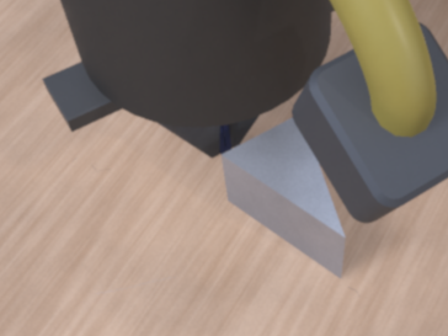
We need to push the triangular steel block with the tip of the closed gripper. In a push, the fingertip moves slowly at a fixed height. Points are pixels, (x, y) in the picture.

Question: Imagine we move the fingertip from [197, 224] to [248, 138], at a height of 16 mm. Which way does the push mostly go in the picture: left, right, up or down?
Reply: up

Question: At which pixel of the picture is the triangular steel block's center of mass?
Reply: [288, 190]

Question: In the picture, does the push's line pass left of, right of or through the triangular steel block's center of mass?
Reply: Left of it

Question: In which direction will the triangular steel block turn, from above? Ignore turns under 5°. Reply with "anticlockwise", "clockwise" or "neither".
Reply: clockwise
